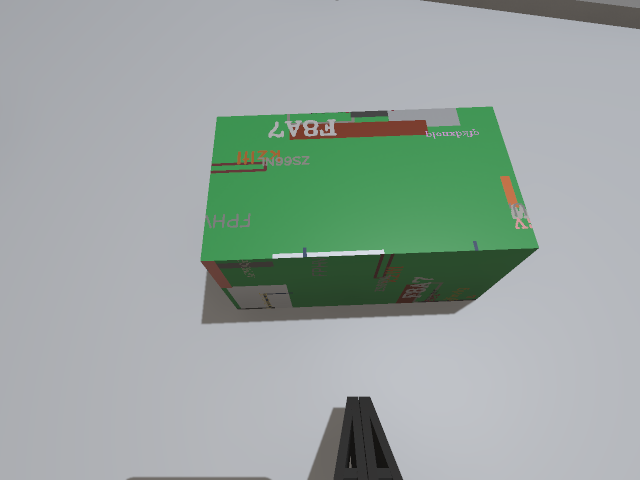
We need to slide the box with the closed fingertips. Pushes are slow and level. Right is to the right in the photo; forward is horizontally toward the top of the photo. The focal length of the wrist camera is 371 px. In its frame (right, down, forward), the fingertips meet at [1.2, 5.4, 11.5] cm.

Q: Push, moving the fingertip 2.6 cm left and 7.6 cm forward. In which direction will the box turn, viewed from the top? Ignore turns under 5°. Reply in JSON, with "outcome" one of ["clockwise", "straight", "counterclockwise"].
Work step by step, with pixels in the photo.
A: The push goes from [357, 414] to [284, 204].
In the photo, it goes mostly up.
The center of mass is at [355, 215]. Projected to the push's height, it's at [353, 232].
The push's line passes left of the center of mass.
Pushing up, left of the center of mass, turns it clockwise.
Answer: {"outcome": "clockwise"}

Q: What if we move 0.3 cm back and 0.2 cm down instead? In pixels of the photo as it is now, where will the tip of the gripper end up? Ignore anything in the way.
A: [357, 425]
